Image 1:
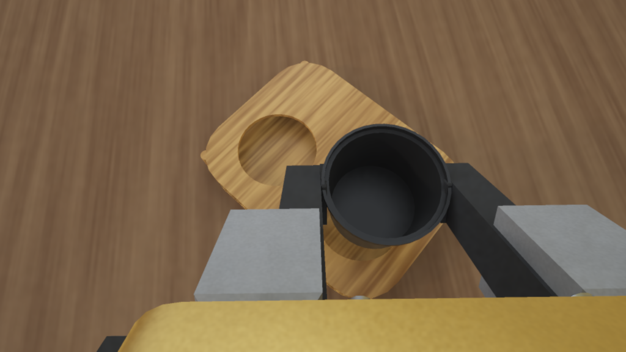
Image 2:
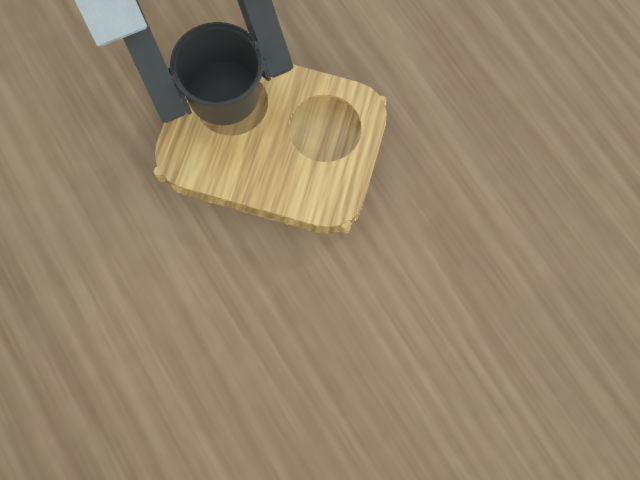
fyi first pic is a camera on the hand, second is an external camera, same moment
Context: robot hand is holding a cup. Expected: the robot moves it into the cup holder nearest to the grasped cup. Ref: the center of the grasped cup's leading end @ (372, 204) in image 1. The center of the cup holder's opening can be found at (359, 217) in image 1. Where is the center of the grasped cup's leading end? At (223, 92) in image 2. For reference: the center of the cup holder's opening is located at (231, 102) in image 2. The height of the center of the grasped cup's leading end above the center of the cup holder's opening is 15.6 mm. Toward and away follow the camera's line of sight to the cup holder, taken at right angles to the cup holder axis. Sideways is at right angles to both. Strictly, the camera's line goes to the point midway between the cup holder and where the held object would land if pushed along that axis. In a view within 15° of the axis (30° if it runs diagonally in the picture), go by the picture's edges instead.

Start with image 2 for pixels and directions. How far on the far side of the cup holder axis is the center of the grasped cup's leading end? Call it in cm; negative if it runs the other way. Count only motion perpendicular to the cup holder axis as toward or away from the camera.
-0.2

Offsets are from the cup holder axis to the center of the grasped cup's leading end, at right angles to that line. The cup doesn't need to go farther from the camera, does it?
Yes, it does.

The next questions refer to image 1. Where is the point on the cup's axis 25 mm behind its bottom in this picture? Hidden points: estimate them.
(383, 184)

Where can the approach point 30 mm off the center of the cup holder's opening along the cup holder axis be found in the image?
(370, 198)

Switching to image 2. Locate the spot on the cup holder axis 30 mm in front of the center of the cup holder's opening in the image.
(225, 73)

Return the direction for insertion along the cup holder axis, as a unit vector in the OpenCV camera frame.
[-0.03, 0.27, 0.96]

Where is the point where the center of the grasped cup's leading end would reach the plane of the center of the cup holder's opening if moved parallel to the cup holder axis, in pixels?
(227, 106)

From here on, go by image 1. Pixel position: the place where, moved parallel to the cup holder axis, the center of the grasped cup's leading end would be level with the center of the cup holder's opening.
(366, 214)
